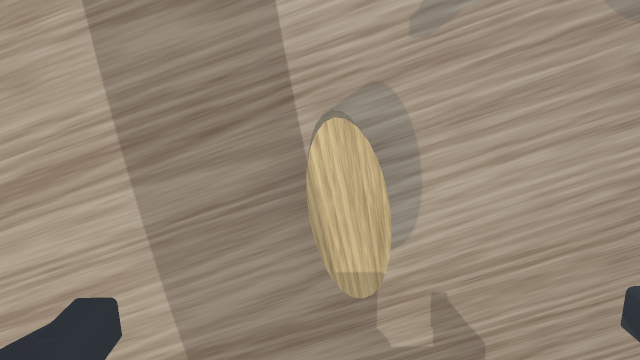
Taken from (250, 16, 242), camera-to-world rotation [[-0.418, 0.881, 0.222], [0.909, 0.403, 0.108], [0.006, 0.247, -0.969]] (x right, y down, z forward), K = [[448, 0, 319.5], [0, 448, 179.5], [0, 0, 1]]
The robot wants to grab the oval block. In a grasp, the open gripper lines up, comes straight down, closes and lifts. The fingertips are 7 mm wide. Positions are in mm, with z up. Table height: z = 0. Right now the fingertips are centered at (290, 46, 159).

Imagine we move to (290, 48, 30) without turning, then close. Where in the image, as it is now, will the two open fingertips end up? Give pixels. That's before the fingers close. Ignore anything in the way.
(236, 173) and (448, 169)

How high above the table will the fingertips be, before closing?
30 mm

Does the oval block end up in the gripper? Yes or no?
Yes
